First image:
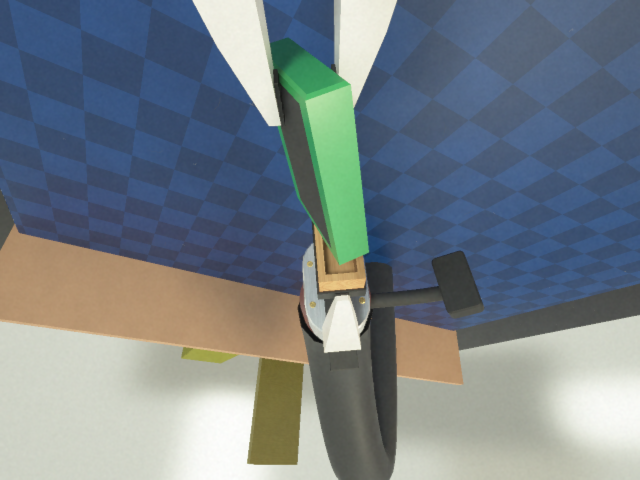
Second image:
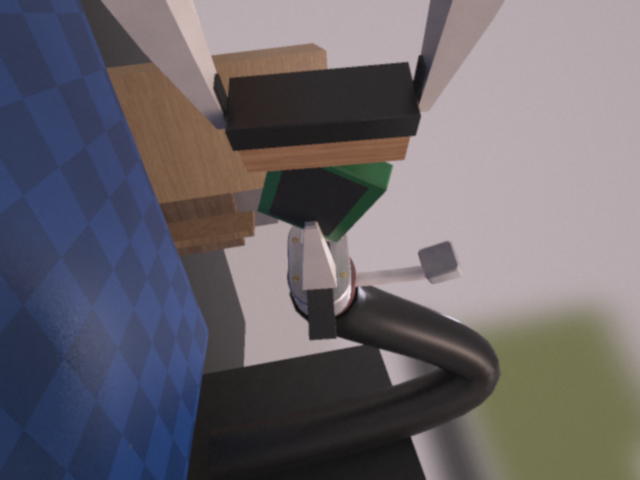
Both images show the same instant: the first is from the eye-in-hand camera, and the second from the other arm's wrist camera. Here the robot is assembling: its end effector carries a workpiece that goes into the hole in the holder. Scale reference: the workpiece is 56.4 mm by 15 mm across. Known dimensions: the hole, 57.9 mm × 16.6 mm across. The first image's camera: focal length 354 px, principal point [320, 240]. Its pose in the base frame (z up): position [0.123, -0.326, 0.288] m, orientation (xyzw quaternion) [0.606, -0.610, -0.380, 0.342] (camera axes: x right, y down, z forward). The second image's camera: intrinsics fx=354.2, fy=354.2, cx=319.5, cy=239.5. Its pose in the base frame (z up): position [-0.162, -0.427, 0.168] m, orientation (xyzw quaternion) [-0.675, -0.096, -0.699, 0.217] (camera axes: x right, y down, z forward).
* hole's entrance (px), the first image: [336, 223]
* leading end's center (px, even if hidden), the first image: [330, 223]
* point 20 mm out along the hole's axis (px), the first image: [336, 204]
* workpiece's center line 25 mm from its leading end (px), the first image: [321, 185]
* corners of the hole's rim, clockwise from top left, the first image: [317, 181], [345, 178], [357, 272], [325, 274]
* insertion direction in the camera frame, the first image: [0.03, 0.43, 0.90]
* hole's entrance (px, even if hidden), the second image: [323, 143]
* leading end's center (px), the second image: [336, 152]
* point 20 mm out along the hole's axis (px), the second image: [325, 171]
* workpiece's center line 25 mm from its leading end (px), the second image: [322, 178]
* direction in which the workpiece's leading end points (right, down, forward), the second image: [0.26, -0.32, -0.91]
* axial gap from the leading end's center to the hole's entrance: 11.4 mm
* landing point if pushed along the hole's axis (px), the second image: [336, 135]
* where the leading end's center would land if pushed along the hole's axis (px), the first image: [330, 233]
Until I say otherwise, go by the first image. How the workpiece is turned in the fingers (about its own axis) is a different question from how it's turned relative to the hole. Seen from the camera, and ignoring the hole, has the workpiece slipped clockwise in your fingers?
No
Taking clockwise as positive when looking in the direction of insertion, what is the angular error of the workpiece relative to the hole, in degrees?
-20°
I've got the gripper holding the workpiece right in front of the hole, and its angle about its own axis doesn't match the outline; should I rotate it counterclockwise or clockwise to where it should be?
Rotate it 20° clockwise.
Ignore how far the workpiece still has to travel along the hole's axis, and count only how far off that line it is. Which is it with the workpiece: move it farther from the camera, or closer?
Move it farther from the camera, 6.0 mm.
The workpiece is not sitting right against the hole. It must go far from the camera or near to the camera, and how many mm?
Far from the camera, by 6.0 mm.
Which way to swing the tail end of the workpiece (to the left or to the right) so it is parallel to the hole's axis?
right
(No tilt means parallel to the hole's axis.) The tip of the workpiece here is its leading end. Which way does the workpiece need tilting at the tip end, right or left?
Left
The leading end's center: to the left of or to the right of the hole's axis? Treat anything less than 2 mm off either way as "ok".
left
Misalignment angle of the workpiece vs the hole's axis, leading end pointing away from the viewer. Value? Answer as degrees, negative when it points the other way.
-17
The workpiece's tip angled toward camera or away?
toward
